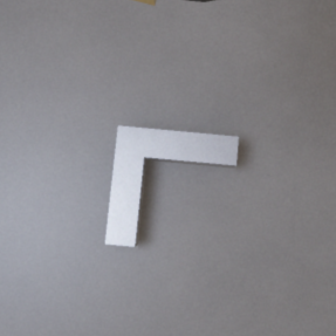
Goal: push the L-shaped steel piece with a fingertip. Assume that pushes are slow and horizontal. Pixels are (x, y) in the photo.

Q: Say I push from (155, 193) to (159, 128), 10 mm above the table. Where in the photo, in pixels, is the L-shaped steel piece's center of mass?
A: (156, 169)

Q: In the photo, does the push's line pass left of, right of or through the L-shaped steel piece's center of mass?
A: Through it

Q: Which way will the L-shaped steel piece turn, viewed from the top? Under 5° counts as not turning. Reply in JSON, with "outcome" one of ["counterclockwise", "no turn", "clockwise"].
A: {"outcome": "no turn"}
